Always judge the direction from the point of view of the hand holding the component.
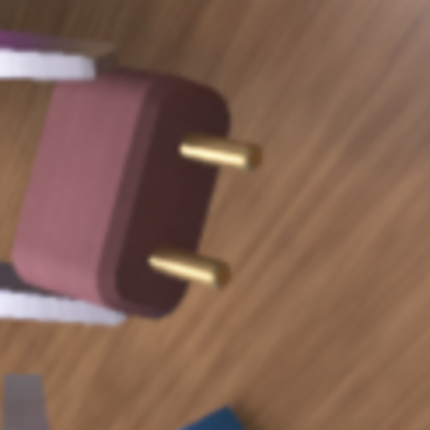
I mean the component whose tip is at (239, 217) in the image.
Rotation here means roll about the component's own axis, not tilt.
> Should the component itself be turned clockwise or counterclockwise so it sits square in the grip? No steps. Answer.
clockwise
